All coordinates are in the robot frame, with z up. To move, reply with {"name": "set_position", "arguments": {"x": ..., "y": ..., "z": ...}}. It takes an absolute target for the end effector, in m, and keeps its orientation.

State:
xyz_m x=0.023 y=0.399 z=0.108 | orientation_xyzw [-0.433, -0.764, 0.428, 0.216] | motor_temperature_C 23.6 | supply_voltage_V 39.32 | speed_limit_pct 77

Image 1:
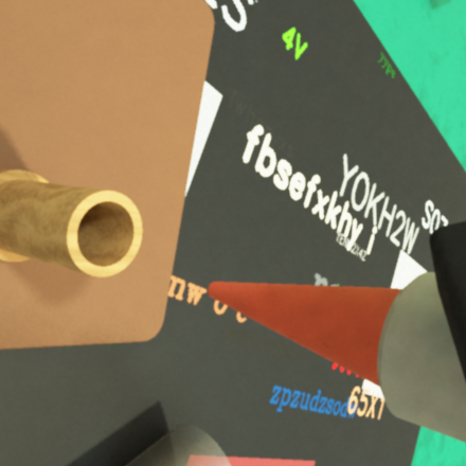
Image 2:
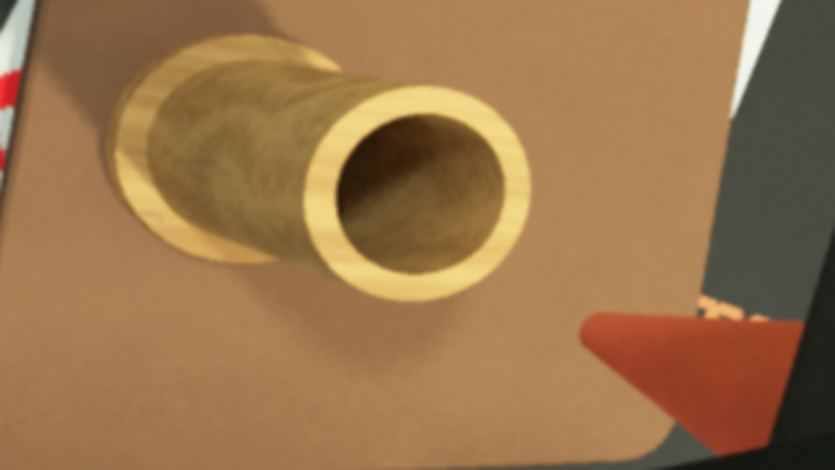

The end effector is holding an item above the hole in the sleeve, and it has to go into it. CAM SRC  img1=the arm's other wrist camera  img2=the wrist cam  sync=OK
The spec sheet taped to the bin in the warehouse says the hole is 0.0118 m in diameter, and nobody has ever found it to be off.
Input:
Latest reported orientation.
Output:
[-0.433, -0.764, 0.428, 0.216]
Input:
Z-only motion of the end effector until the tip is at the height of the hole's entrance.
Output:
{"name": "set_position", "arguments": {"x": 0.023, "y": 0.399, "z": 0.076}}
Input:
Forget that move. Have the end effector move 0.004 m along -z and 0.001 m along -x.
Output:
{"name": "set_position", "arguments": {"x": 0.022, "y": 0.399, "z": 0.104}}
